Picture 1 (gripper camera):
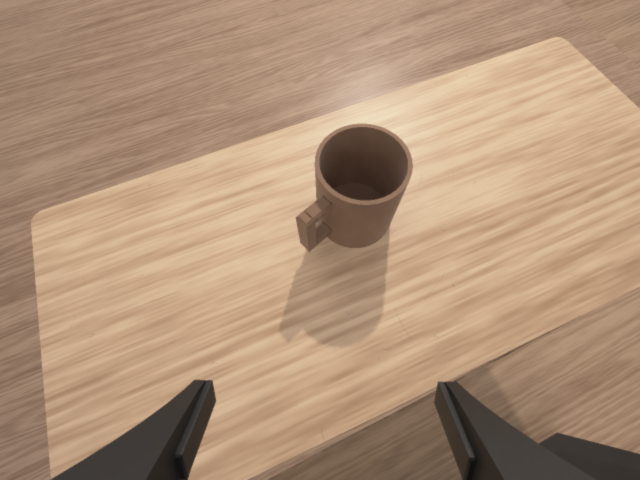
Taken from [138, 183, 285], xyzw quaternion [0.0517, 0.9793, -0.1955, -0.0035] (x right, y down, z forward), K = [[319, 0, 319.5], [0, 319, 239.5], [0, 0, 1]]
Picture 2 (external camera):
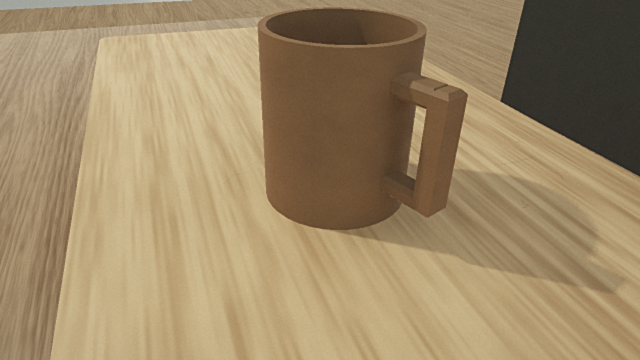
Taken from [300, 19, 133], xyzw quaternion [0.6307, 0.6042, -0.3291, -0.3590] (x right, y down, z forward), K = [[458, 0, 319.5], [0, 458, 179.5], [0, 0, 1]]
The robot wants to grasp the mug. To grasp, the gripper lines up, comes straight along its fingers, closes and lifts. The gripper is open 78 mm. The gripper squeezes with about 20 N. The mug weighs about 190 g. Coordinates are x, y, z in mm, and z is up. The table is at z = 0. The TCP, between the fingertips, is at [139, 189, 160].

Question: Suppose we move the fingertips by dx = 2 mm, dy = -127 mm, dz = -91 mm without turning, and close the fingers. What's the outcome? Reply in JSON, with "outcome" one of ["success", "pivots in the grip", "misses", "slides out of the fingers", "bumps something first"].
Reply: {"outcome": "bumps something first"}

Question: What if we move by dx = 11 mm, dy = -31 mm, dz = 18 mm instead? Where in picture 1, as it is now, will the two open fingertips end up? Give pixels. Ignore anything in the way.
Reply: [169, 296] and [399, 296]

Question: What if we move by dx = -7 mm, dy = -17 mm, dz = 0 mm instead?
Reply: [235, 337] and [443, 338]

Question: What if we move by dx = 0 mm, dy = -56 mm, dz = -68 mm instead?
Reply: [251, 284] and [378, 284]

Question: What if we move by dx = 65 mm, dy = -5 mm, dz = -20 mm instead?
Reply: [73, 392] and [261, 393]
